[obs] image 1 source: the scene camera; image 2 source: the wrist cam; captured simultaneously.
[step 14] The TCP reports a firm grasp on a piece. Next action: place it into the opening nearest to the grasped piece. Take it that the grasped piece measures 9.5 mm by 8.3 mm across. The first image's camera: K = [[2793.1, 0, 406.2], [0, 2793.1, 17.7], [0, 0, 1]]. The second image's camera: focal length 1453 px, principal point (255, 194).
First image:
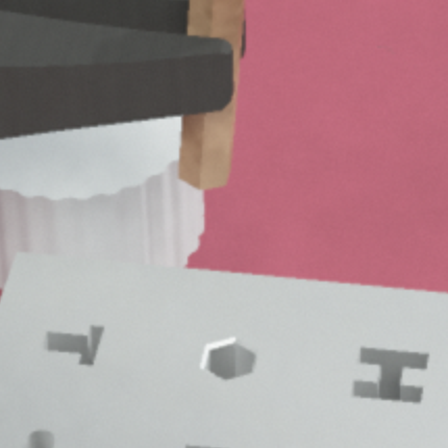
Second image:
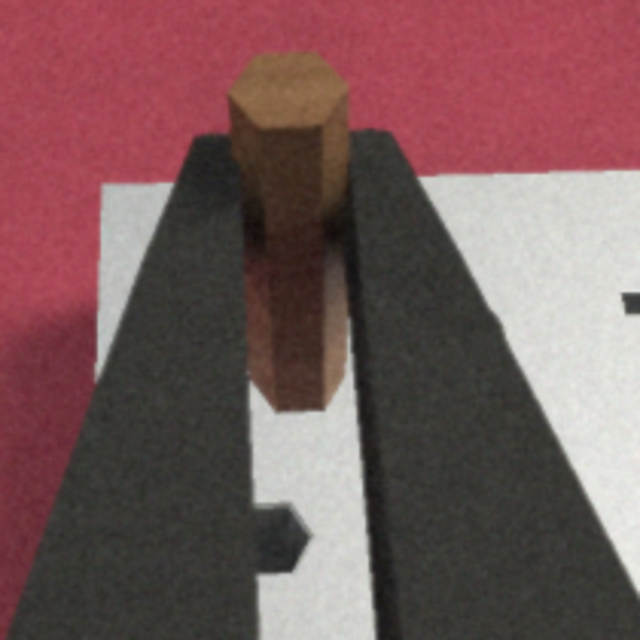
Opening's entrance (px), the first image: (229, 359)
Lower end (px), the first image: (204, 172)
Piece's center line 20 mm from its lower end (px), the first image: (211, 78)
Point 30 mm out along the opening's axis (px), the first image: (225, 233)
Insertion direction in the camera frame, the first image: [-0.01, 0.79, 0.61]
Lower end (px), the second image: (298, 376)
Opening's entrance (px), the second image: (270, 538)
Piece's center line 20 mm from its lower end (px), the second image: (293, 247)
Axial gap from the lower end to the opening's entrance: 45.1 mm
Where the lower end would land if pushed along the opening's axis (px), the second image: (287, 559)
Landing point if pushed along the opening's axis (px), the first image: (212, 364)

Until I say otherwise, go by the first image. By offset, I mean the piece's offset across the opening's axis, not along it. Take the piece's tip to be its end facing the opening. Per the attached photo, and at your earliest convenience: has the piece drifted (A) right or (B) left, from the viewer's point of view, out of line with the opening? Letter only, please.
B

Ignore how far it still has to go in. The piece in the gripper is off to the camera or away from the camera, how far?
To the camera, 1.3 mm.

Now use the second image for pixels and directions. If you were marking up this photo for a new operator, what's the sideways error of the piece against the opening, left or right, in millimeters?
Right, 2.1 mm

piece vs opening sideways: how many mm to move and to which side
2.1 mm, left
